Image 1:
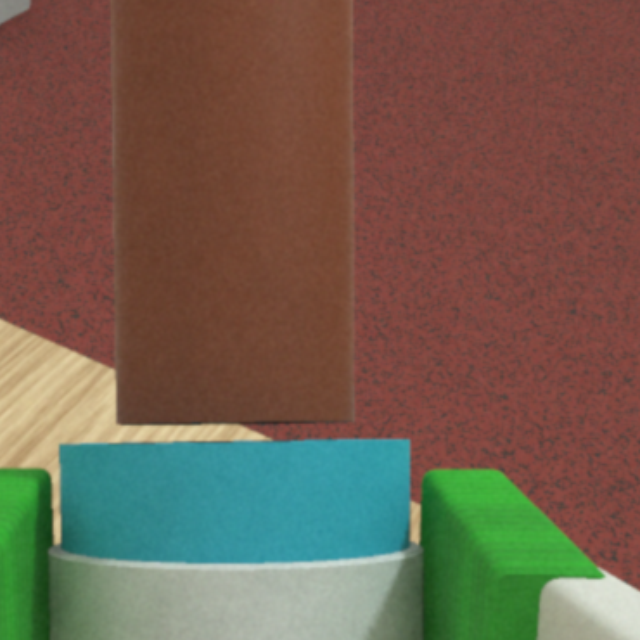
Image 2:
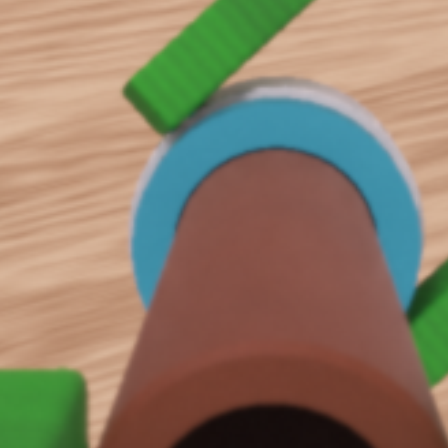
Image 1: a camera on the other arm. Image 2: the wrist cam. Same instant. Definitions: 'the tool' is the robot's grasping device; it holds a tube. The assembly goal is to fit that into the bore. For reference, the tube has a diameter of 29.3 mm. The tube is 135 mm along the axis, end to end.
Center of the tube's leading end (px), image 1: x=234, y=423
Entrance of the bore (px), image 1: x=232, y=441
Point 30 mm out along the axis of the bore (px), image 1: x=229, y=198
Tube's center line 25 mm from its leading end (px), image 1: x=232, y=220
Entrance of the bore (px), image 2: x=275, y=249
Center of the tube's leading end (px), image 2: x=275, y=249
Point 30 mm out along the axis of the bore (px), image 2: x=275, y=285
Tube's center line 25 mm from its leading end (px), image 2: x=274, y=279
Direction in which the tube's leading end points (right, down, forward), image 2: [0.11, -0.25, 0.96]
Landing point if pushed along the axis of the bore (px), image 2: x=275, y=247
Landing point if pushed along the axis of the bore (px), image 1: x=234, y=441
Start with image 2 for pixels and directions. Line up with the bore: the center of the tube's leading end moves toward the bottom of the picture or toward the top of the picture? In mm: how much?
0.3 mm down
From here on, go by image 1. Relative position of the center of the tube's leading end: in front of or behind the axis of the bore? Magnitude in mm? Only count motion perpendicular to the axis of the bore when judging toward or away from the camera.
0.2 mm in front
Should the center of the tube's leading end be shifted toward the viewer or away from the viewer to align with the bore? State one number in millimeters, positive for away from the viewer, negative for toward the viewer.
0.2
